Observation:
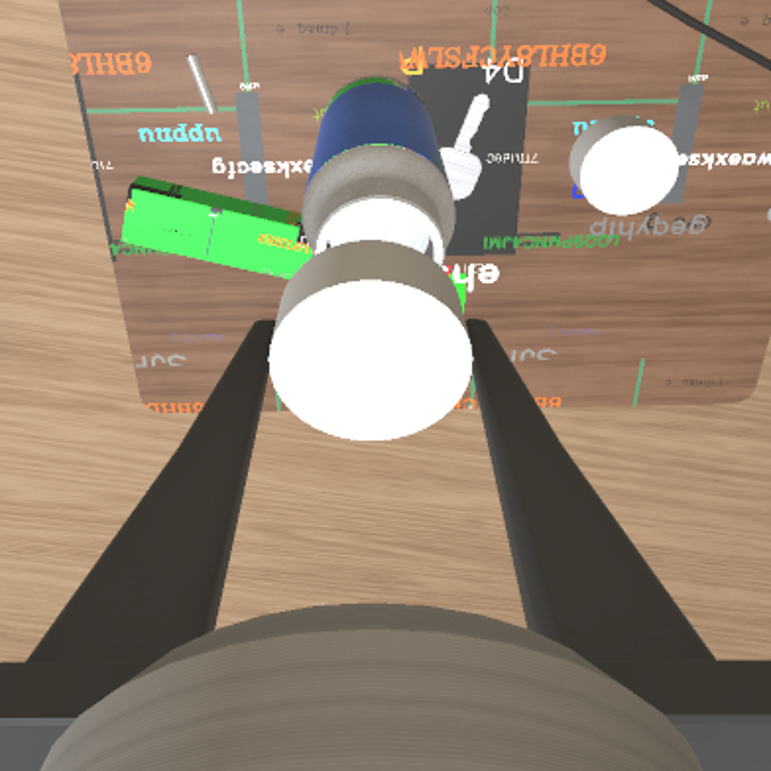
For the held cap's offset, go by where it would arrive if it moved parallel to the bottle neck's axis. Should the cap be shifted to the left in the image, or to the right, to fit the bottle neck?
It should be shifted to the right.
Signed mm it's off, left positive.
2.9 mm
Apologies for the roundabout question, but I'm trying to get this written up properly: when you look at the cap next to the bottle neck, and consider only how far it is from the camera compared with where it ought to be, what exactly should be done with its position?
Move it farther from the camera
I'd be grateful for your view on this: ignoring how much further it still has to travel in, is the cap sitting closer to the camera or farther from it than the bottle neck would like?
closer
